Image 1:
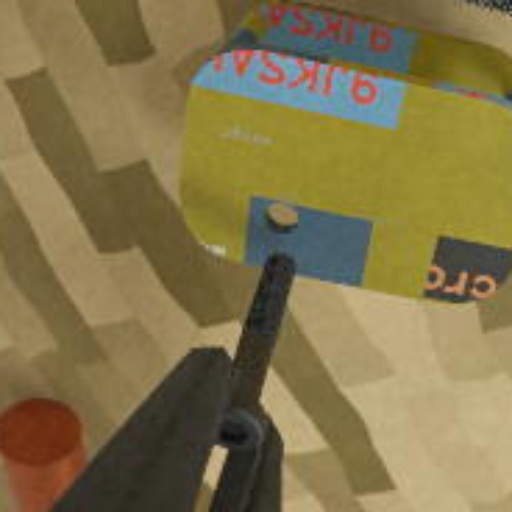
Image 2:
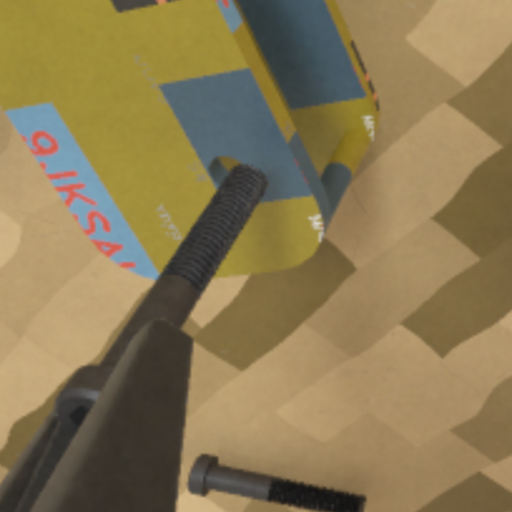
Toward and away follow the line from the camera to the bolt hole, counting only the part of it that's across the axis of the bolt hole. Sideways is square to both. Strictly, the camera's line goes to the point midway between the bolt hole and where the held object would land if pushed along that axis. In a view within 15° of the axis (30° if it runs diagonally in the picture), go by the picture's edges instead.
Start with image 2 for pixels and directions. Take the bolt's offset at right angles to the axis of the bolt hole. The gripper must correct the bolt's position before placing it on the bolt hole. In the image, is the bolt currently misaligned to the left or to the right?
To the right

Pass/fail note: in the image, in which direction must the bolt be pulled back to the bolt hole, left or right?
Left

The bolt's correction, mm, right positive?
-2.9 mm

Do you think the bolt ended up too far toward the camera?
Yes

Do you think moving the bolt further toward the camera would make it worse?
Yes

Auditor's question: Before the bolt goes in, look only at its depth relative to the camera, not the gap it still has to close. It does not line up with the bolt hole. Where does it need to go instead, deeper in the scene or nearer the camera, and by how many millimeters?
Deeper in the scene, 6.3 mm
